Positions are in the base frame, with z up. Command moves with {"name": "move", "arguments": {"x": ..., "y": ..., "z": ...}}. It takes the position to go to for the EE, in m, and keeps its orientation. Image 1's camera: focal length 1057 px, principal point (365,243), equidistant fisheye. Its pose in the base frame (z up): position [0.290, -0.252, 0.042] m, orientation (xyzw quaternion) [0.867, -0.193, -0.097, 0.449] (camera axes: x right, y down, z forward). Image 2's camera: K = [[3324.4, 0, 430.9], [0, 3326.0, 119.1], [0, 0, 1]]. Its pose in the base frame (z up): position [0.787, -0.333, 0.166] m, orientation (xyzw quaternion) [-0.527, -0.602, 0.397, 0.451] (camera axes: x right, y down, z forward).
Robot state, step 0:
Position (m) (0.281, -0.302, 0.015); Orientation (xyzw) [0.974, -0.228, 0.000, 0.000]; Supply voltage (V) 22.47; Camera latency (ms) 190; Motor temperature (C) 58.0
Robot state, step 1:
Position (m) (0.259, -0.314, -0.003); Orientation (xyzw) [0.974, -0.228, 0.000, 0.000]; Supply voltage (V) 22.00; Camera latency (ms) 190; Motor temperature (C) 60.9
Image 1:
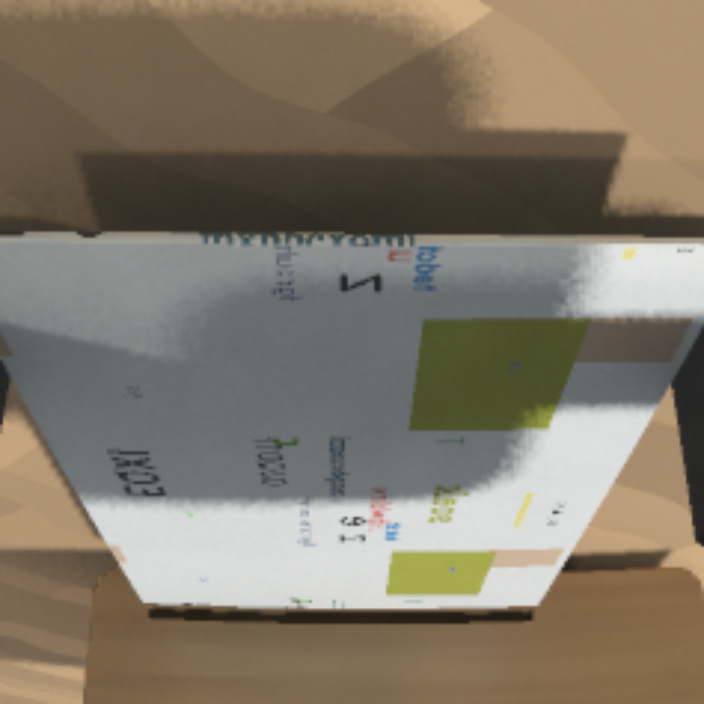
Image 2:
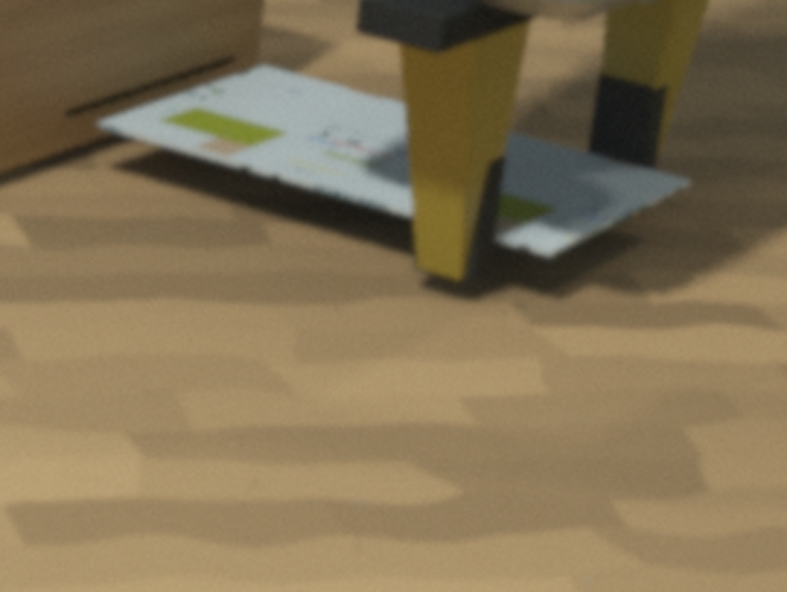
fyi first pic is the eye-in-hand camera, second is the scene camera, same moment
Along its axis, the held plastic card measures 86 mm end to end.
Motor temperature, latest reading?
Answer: 60.9 C
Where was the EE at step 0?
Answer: (0.281, -0.302, 0.015)
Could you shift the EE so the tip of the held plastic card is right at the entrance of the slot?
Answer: {"name": "move", "arguments": {"x": 0.256, "y": -0.320, "z": -0.003}}
